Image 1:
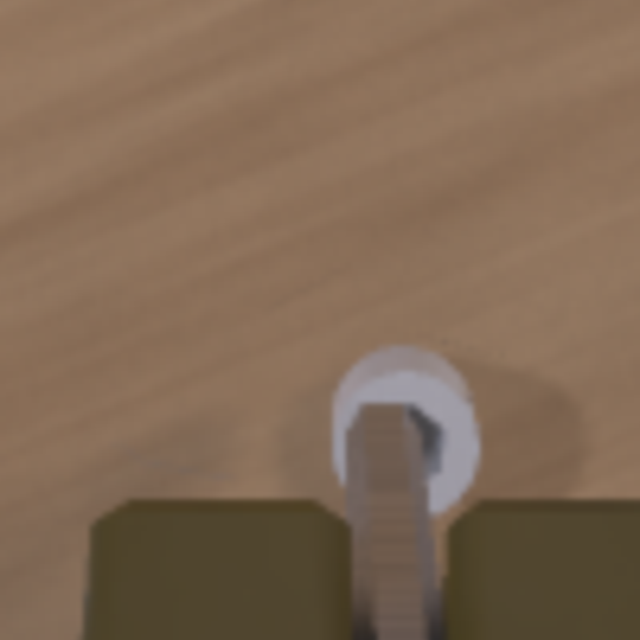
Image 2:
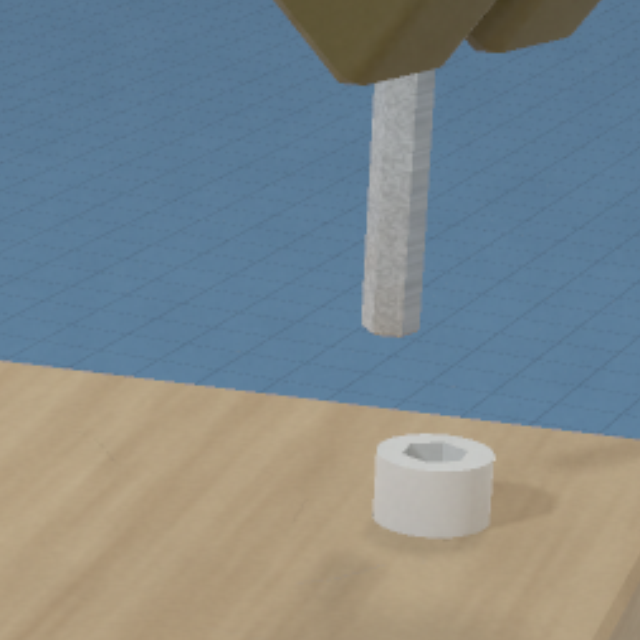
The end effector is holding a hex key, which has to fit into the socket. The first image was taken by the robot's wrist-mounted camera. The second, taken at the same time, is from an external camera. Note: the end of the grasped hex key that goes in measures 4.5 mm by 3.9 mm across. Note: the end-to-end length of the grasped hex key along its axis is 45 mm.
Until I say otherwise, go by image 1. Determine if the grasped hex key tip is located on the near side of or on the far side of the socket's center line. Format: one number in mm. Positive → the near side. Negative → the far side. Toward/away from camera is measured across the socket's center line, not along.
+4
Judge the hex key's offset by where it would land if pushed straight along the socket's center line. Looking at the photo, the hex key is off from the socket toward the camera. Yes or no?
Yes
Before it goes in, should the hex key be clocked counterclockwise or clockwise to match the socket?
counterclockwise
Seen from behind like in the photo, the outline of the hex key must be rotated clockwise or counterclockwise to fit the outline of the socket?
counterclockwise
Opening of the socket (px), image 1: (405, 446)
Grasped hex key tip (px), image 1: (382, 434)
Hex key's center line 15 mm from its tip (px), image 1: (389, 526)
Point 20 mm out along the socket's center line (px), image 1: (418, 567)
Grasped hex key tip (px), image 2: (390, 330)
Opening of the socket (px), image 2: (435, 452)
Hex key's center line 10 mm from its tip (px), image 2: (397, 203)
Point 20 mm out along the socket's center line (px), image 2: (451, 201)
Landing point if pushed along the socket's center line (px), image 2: (383, 446)
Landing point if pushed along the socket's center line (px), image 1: (378, 384)
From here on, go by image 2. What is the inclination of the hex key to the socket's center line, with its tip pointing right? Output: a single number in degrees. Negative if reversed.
0
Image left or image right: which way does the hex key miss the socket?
Image left
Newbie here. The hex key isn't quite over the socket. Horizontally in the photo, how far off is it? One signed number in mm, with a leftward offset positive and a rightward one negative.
+4 mm
